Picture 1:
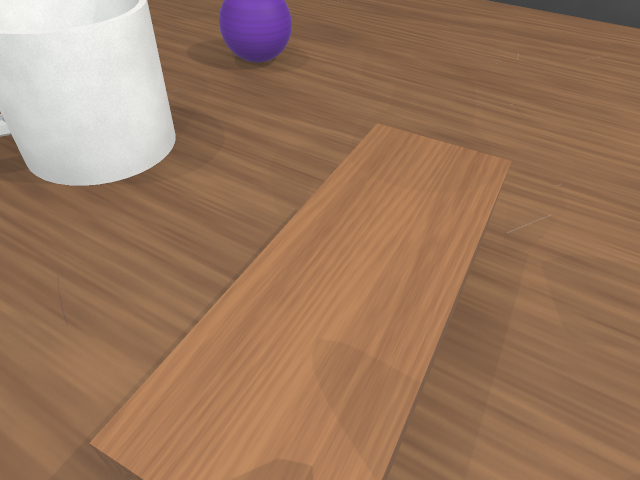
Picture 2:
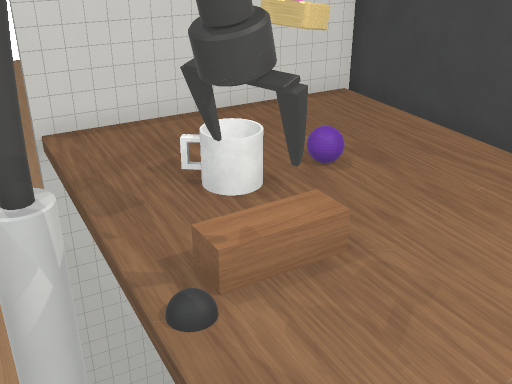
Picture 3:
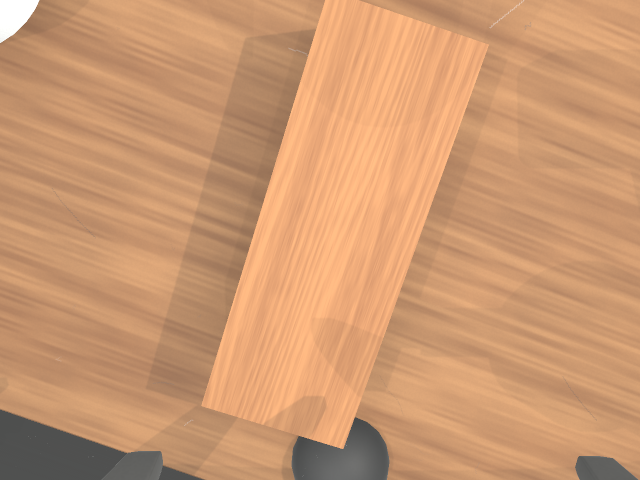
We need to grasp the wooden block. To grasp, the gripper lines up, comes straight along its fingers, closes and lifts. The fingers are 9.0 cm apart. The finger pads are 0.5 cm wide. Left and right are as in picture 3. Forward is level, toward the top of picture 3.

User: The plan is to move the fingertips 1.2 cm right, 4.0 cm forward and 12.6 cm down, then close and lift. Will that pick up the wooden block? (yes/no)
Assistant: no

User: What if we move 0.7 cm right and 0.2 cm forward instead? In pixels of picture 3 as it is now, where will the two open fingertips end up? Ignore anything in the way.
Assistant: [192, 447] and [608, 452]

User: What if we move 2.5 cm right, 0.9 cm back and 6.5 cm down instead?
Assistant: [295, 373] and [556, 376]

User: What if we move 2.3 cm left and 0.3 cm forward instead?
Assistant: [56, 442] and [471, 447]
